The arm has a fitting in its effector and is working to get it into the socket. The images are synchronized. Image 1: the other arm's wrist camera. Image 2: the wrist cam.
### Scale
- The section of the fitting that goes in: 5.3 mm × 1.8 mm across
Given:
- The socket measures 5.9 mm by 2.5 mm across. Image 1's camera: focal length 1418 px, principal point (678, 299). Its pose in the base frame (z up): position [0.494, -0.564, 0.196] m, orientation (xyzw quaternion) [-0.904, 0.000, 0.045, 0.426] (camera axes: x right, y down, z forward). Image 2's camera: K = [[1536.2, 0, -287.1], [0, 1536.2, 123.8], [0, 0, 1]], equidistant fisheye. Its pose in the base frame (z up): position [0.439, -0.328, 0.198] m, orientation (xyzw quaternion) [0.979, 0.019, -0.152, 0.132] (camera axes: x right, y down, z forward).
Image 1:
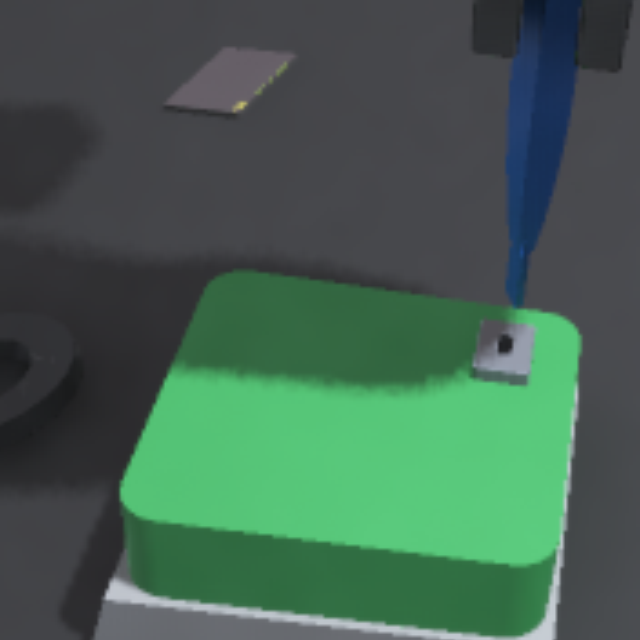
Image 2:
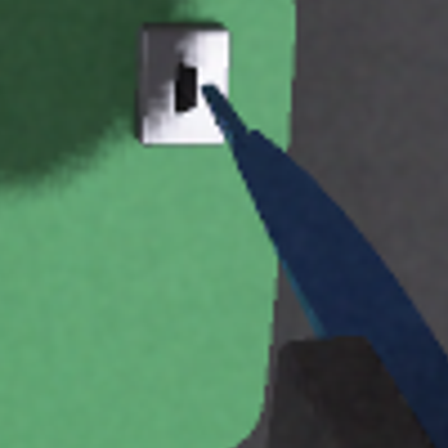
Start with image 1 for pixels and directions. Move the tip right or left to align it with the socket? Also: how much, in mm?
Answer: 0.6 mm left

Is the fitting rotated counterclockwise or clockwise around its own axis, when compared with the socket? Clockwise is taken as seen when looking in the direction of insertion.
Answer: counterclockwise

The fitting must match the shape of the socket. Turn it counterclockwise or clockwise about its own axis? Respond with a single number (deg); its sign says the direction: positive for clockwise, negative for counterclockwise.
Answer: 28

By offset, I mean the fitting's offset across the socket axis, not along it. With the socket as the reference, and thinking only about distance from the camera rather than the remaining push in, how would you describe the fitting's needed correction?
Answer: Closer to the camera

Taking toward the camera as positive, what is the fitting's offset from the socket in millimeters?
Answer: -1.1 mm

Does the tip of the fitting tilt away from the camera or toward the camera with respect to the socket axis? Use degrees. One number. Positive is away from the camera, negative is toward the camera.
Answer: 7

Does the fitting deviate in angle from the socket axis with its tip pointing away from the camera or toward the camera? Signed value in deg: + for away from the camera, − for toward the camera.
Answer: 7

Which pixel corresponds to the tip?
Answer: (514, 299)

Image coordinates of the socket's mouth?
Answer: (505, 344)

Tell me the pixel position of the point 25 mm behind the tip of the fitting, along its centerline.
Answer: (527, 199)

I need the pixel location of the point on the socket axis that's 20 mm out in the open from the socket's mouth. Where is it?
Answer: (516, 261)

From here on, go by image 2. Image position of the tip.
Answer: (214, 101)

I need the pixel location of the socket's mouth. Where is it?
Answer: (186, 88)

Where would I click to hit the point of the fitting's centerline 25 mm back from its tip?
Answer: (280, 197)

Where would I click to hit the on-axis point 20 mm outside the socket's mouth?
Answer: (233, 135)

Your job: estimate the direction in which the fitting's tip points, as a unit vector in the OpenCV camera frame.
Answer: [0.05, -0.37, 0.93]

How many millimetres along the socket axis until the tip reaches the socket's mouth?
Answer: 10.3 mm

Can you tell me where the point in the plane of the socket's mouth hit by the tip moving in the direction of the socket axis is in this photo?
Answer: (191, 78)

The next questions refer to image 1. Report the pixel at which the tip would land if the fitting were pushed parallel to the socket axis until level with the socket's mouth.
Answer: (509, 341)

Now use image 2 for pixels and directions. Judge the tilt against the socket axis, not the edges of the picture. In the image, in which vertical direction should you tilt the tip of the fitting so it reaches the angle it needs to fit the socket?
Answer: Down

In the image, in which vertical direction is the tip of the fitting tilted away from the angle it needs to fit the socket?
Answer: Up

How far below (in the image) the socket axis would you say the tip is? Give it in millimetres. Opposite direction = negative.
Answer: -1.1

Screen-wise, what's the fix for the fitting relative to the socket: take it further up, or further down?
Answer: Take it further down on the screen.
